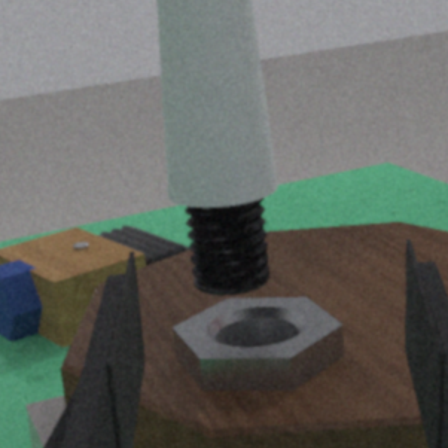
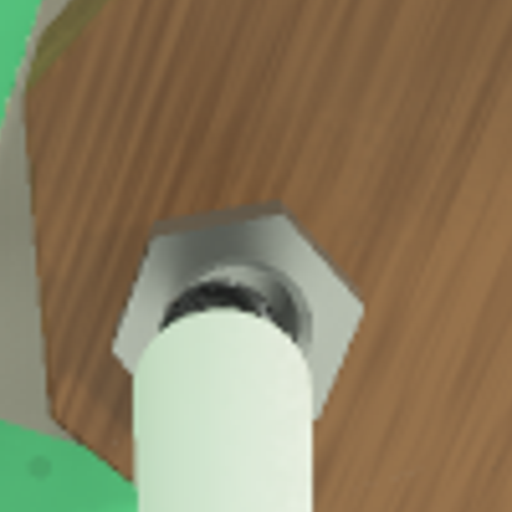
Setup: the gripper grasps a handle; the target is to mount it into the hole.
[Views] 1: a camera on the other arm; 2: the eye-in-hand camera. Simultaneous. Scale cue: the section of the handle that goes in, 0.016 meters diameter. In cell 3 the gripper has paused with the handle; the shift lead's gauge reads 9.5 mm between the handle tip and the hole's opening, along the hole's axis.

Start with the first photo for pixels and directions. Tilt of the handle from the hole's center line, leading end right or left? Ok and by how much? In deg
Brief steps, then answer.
Leading end at (232, 282)
50 mm back along its center line: (207, 35)
If it were straight, that would be at (208, 34)
The difference has a component of 1.2 px left
At about 5.25 px/mm, that's 1.2 / 5.25 = 0.2 mm
Its back end leans asin(0.2 / 50) = 0° that way
Final answer: 0°

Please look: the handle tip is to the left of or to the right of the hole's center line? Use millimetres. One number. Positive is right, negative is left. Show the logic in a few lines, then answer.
Leading end at (232, 282), hole at (256, 326)
Gap along the axis ≈ 9.5 mm
Pushed straight in, it lands at (236, 326)
Its miss has a component of 20.1 px left
Scale that way ≈ 4.95 px/mm
Offset = 20.1 / 4.95 = 4.1 mm
Final answer: -4.1
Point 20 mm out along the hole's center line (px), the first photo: (247, 231)
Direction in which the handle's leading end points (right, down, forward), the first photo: [0.09, 0.97, 0.22]
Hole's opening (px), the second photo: (237, 329)
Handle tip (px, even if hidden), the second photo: (219, 333)
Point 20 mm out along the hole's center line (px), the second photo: (241, 389)
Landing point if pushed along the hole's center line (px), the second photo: (218, 307)
